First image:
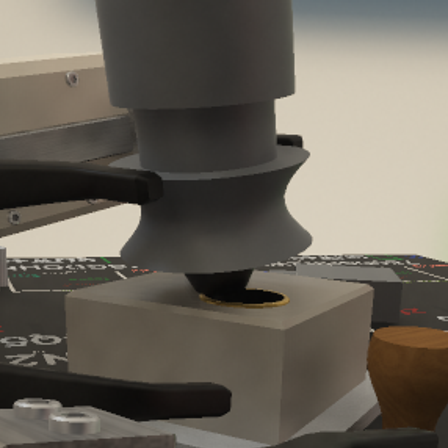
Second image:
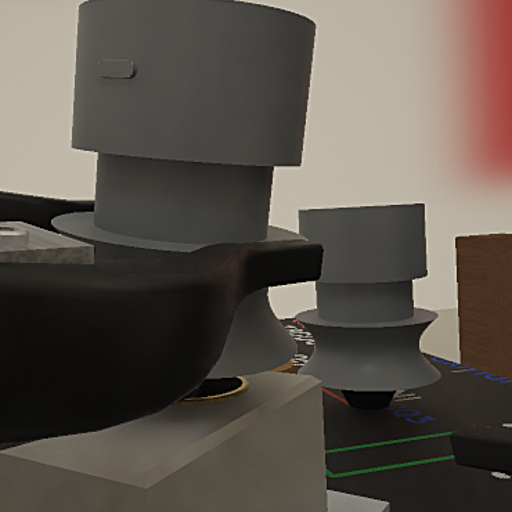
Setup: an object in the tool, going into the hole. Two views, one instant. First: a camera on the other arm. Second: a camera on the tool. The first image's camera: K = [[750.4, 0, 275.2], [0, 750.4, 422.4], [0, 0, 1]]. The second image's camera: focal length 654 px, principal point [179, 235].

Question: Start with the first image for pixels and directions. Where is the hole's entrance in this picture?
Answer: [244, 295]

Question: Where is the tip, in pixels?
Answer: [220, 286]

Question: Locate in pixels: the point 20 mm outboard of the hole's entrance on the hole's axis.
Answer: [247, 228]

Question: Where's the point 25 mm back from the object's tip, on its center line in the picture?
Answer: [213, 204]

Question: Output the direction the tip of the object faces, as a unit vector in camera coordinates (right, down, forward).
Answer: [0.05, 0.87, 0.48]

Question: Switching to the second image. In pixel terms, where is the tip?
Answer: [167, 386]

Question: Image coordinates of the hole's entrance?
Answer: [192, 384]

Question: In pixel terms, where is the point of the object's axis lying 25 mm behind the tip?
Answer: [175, 283]

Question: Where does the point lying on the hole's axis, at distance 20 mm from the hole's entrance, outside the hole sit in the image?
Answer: [188, 303]

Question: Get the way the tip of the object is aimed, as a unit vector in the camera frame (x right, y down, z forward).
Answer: [-0.08, 0.98, 0.16]

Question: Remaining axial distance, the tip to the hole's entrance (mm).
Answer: 1.7 mm

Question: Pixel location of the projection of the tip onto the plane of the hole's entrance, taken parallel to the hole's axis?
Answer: [168, 392]

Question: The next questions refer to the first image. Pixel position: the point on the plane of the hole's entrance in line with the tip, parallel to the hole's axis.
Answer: [220, 291]

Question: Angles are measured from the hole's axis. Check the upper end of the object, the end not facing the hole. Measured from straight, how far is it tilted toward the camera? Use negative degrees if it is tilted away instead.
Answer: 8°

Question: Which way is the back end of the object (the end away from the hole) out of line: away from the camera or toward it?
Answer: Toward it

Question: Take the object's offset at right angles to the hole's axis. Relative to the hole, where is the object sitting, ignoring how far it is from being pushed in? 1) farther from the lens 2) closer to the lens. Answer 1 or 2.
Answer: 1

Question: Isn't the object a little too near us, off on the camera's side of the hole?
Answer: No

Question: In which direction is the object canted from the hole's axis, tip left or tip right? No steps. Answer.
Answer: right

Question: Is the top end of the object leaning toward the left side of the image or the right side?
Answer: Left side
